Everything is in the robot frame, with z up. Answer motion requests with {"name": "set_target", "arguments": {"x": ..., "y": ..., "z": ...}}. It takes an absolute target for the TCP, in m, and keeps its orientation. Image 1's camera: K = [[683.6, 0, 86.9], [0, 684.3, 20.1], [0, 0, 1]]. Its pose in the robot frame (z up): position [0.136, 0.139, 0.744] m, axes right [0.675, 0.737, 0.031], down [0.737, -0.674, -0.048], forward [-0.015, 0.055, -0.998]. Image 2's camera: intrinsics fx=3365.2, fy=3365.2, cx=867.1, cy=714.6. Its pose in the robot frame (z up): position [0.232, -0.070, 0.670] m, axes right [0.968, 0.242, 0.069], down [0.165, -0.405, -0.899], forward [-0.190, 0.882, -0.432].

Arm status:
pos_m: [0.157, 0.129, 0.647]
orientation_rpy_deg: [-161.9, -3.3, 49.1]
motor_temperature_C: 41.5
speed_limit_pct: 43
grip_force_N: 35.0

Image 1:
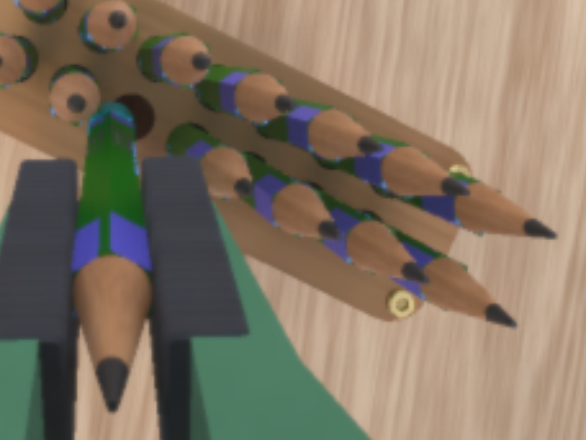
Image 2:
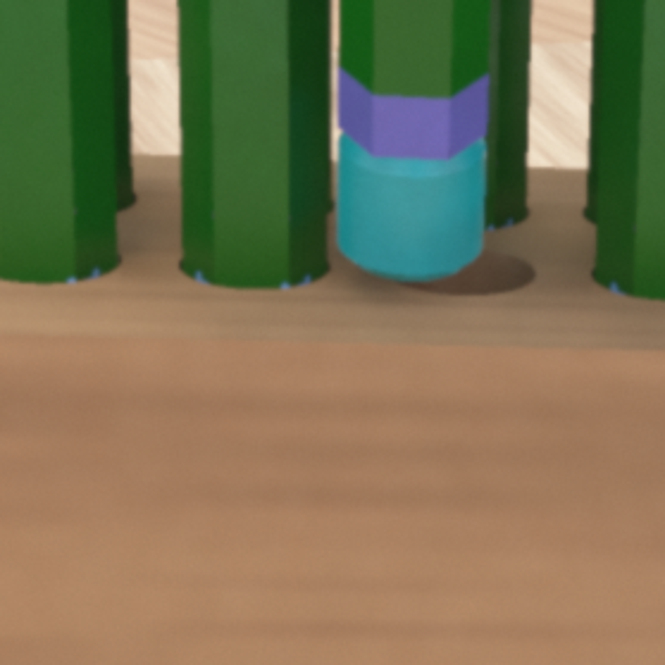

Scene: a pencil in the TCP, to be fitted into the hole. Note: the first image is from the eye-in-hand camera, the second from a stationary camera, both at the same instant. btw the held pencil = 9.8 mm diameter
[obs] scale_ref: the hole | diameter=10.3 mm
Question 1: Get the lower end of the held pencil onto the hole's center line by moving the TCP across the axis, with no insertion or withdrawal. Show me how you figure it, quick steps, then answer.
Now at [0.157, 0.129, 0.647]
Move by [0.002, 0.004, 0.000]
x: 0.157 + 0.002 = 0.159
y: 0.129 + 0.004 = 0.133
z: 0.647 + 0.000 = 0.647
So: {"name": "set_target", "arguments": {"x": 0.159, "y": 0.133, "z": 0.647}}
